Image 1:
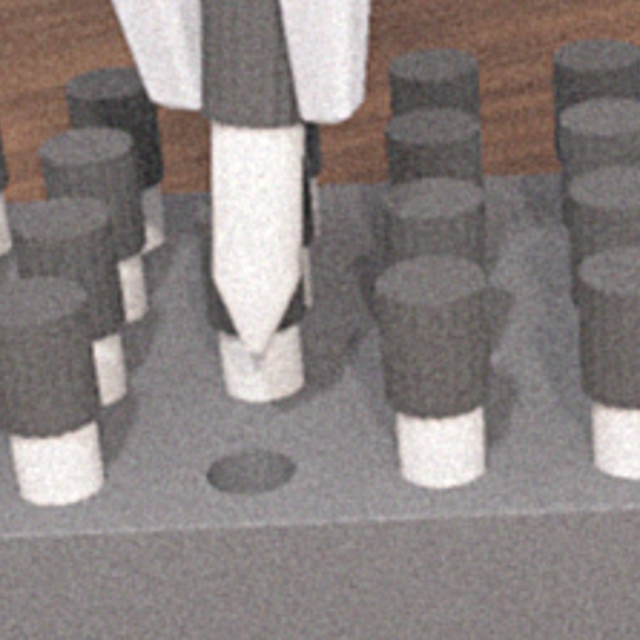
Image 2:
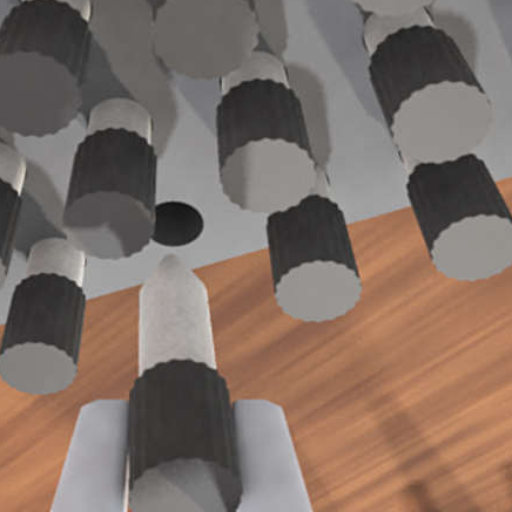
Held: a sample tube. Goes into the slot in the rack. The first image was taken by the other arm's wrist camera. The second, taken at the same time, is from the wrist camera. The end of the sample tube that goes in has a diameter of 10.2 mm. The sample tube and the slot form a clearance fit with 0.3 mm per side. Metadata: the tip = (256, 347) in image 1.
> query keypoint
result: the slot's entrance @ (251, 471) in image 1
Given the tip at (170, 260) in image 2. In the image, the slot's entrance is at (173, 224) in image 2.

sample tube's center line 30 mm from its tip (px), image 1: (257, 101)
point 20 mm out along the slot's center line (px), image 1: (233, 324)
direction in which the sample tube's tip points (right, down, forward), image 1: [-0.03, 0.90, 0.44]
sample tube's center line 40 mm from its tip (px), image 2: (184, 473)
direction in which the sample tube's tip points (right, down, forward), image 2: [-0.05, -0.42, 0.91]
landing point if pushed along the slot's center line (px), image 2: (171, 202)
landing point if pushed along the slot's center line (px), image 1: (267, 450)

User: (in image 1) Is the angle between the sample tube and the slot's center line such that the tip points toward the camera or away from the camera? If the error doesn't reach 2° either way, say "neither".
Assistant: toward

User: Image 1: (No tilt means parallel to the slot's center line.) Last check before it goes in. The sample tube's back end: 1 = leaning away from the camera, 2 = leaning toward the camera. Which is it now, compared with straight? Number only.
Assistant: 1

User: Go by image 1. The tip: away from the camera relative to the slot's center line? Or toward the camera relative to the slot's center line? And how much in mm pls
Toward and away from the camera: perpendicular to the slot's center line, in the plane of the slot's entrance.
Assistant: away, 4.7 mm

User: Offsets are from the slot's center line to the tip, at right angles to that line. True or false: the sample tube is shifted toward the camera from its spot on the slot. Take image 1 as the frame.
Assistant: False

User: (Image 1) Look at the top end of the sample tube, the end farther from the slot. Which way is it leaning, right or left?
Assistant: Right

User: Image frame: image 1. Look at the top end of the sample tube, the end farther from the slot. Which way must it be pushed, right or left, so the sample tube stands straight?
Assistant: Left

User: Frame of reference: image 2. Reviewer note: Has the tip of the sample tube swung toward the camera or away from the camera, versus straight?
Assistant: The tip has swung 8° away from the camera.

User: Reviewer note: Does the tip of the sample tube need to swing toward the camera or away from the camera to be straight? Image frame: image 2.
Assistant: The tip needs to swing 8° toward the camera.
